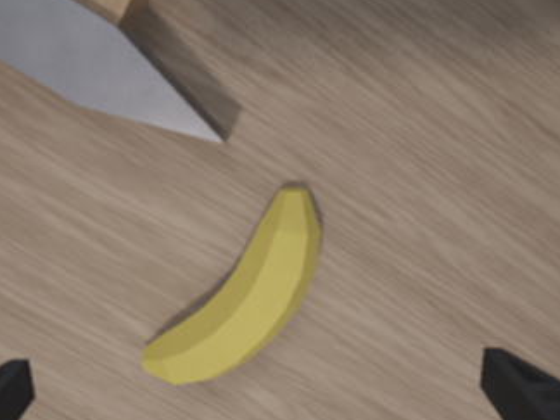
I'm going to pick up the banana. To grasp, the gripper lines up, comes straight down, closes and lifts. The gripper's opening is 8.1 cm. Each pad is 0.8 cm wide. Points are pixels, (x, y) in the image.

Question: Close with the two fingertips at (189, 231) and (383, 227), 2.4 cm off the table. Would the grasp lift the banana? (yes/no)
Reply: no
